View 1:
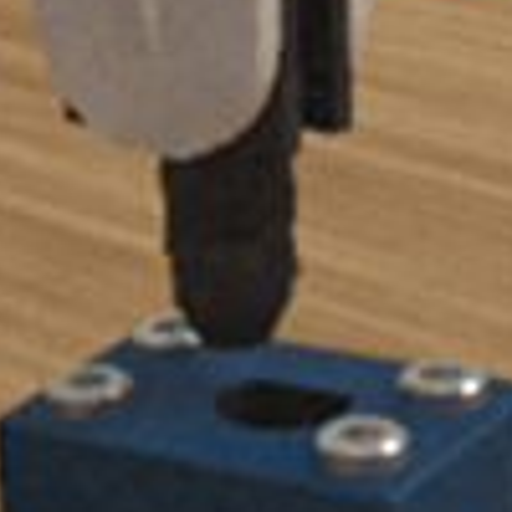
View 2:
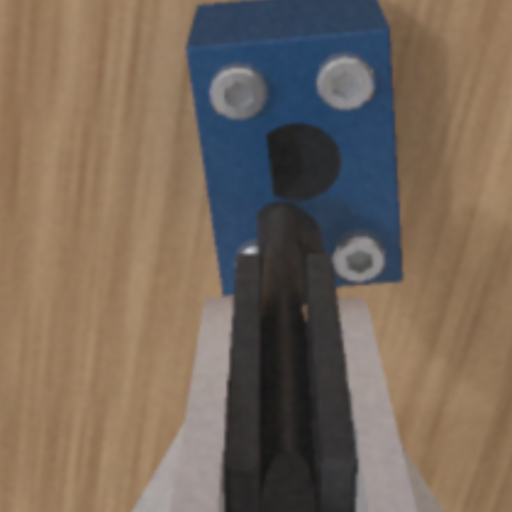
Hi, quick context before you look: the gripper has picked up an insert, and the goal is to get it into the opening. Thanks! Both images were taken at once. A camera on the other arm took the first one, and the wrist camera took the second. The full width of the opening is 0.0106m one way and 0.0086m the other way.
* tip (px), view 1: (234, 336)
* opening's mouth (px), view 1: (282, 402)
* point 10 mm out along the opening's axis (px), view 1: (276, 279)
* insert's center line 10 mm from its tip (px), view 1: (228, 214)
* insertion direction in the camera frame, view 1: [0.10, 0.92, 0.39]
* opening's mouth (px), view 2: (297, 162)
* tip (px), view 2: (280, 222)
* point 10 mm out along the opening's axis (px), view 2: (300, 212)
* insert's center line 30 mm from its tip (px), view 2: (286, 454)
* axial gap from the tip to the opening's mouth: 3.5 mm
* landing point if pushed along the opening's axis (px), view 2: (280, 204)
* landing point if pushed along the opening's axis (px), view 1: (237, 378)
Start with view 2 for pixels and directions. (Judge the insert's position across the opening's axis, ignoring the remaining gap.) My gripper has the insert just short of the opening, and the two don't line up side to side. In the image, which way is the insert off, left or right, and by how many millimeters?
Left, 2.3 mm
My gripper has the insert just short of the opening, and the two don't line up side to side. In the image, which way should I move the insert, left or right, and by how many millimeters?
Right, 2.3 mm
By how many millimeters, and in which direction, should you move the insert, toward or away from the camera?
5.7 mm toward the camera
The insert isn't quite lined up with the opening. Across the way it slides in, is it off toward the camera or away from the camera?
away
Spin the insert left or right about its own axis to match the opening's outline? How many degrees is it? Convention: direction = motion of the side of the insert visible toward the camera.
left, 5.9°
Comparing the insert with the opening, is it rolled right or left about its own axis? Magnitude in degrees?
right, 5.9°
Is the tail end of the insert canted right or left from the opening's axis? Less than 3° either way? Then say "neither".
neither
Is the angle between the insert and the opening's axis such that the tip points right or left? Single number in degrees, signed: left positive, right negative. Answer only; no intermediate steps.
0.0
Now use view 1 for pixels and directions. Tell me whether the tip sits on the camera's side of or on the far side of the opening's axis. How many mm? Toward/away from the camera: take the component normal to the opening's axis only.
far side, 5.2 mm
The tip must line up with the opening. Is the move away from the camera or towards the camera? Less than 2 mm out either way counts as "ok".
towards
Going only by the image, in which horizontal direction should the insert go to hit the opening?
Rightward
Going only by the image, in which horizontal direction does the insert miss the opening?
Leftward
